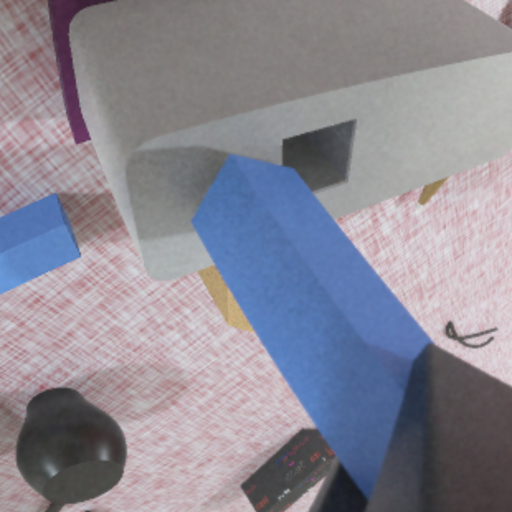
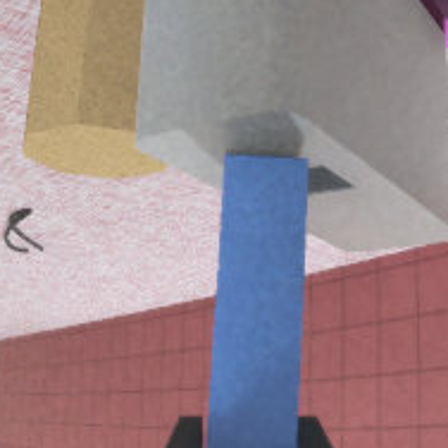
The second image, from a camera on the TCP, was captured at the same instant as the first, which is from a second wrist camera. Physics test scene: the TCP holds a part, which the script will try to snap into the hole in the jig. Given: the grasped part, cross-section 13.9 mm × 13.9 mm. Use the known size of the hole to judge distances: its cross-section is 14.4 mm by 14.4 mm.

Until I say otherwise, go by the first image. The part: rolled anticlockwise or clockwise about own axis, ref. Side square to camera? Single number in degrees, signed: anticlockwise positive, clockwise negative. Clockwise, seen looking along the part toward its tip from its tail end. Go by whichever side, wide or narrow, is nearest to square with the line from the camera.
+34.4
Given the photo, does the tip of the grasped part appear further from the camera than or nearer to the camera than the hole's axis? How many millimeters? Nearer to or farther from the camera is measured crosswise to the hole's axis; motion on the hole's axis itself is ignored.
Nearer, 8 mm
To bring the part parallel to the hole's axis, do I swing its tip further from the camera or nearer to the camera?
Further
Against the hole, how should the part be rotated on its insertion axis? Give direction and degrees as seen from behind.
Anticlockwise 32.2°
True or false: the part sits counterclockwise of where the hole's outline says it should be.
False.
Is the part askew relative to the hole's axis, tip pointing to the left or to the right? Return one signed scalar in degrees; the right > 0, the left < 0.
+1.1
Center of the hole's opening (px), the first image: [317, 162]
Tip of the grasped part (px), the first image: [241, 193]
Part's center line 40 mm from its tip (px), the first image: [378, 385]
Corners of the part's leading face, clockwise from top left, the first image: [229, 152], [292, 167], [253, 228], [189, 220]
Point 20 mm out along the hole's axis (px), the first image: [380, 233]
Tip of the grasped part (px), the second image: [264, 168]
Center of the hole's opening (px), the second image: [304, 183]
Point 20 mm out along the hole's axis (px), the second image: [304, 287]
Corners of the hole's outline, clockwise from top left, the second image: [252, 178], [321, 166], [353, 187], [288, 197]
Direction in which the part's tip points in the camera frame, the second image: [0.07, -0.95, 0.32]
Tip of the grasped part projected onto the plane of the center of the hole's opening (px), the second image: [264, 158]
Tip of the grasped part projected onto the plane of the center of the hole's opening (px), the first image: [237, 186]
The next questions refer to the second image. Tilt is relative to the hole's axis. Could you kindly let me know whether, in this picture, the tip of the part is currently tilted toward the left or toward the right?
The tip is tilted toward the right.
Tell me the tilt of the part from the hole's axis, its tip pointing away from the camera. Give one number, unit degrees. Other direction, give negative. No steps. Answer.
-1.1
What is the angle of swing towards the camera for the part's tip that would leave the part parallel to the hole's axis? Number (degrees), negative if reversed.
-1.1
